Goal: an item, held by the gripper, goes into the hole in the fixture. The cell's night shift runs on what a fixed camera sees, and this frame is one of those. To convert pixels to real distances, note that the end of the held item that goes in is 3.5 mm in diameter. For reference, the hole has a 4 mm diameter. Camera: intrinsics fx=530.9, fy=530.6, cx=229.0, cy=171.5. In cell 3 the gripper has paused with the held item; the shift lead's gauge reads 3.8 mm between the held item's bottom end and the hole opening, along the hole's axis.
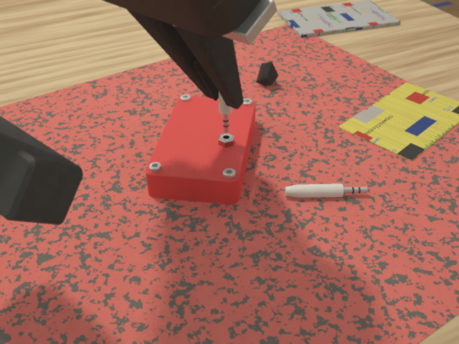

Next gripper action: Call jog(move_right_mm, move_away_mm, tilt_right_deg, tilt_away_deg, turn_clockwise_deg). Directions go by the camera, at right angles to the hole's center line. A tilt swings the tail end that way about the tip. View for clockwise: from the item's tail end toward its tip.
jog(0.1, 0.2, 0, 0, 0)
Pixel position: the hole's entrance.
(226, 137)
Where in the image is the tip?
(226, 131)
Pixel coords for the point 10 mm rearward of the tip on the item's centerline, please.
(225, 116)
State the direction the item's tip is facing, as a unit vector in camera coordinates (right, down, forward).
[0.01, 0.79, 0.61]
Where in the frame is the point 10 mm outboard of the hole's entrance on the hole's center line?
(226, 122)
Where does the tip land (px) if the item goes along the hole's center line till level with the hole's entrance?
(226, 137)
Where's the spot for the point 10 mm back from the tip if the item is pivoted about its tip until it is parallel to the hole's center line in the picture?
(225, 116)
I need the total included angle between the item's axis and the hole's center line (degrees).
0
